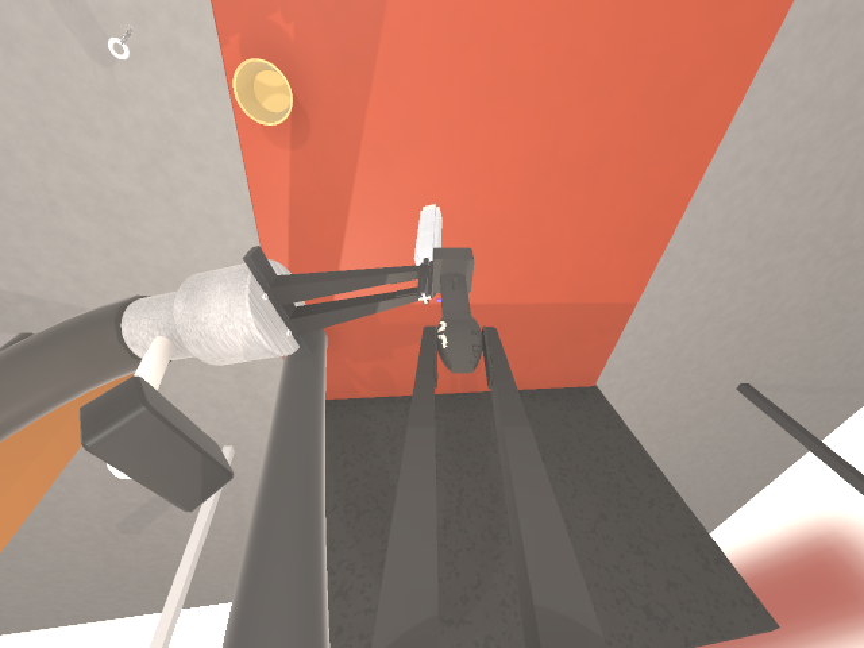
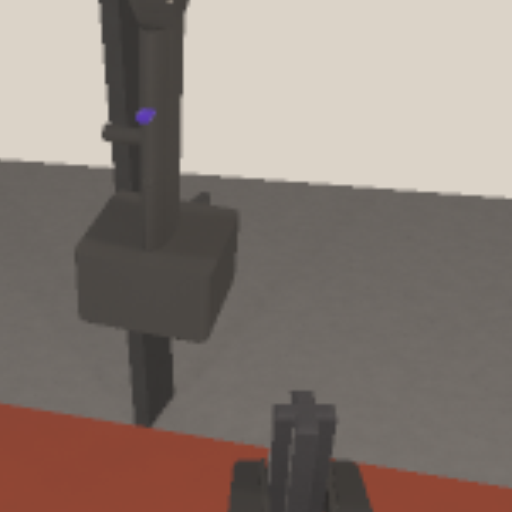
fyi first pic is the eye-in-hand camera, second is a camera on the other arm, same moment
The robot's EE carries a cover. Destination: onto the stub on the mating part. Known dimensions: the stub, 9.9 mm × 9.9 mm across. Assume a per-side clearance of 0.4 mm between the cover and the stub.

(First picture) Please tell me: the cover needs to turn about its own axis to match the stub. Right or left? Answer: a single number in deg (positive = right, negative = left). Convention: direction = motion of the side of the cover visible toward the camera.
-14
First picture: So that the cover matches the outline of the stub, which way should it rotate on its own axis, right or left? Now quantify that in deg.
left, 14°
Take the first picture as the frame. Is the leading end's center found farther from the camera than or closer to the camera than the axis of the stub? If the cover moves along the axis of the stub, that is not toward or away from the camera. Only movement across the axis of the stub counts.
closer
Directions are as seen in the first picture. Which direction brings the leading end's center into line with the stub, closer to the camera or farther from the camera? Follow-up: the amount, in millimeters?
farther, 28.2 mm
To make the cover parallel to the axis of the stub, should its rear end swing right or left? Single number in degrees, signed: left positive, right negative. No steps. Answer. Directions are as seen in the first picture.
3
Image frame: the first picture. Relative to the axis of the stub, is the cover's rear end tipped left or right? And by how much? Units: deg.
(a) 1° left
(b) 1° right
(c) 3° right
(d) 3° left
c
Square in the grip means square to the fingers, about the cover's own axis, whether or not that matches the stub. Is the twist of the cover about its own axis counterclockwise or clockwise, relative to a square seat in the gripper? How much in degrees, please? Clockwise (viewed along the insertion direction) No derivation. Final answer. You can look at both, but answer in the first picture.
0°
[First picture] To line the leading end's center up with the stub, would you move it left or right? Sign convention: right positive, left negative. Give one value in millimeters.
-15.6
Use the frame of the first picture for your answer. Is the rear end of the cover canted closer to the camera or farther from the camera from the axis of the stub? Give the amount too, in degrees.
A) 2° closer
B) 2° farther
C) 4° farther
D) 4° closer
B
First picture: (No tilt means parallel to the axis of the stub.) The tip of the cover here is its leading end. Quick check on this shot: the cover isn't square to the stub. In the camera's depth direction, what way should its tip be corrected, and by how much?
Away from the camera, 2°
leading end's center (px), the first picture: (451, 264)
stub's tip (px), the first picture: (424, 298)
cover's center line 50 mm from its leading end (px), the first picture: (457, 321)
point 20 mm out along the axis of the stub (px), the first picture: (423, 317)
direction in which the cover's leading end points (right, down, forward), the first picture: [0.00, -0.68, 0.73]
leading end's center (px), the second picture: (159, 297)
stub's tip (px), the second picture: (304, 407)
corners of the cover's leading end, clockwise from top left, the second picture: (118, 254), (236, 275), (205, 346), (76, 321)
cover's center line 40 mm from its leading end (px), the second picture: (162, 51)
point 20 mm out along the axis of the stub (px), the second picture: (316, 303)
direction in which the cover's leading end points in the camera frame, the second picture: [-0.05, 0.70, 0.71]
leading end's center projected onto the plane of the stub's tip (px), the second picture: (160, 322)
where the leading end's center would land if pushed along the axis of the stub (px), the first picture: (451, 260)
